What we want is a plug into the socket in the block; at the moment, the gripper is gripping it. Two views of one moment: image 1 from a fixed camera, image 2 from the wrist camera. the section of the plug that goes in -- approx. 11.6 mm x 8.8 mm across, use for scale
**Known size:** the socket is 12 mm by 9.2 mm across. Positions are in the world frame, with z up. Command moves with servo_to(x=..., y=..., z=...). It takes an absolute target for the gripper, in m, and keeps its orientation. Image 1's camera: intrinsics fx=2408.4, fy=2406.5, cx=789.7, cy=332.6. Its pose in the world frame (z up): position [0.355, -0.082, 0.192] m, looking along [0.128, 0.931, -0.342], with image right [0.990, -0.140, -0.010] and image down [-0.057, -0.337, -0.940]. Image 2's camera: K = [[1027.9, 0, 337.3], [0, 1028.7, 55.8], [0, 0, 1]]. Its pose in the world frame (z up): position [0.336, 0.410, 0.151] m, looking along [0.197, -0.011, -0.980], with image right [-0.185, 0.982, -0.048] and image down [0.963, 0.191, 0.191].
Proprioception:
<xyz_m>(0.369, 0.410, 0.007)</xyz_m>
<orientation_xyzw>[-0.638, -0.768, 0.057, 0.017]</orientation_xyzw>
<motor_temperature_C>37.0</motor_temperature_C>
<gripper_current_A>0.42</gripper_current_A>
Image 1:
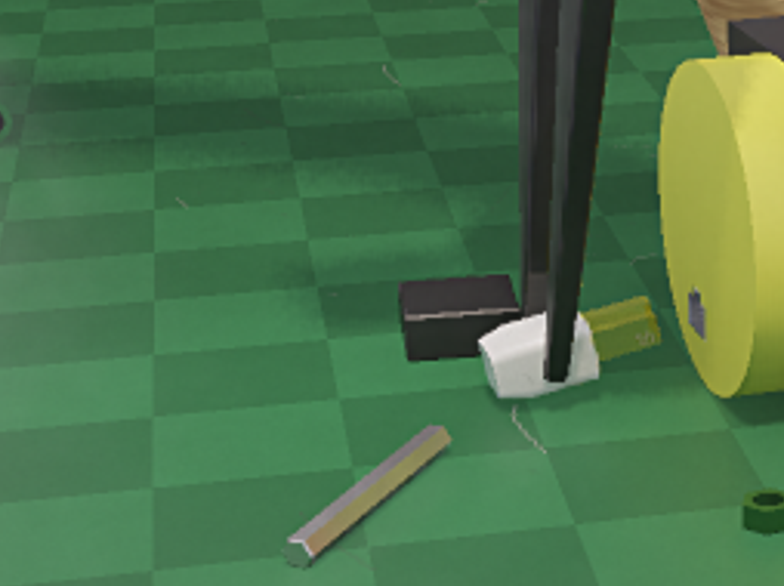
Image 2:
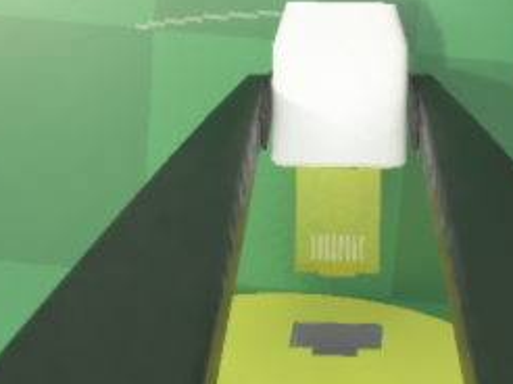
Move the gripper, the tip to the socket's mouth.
servo_to(x=0.379, y=0.412, z=0.007)
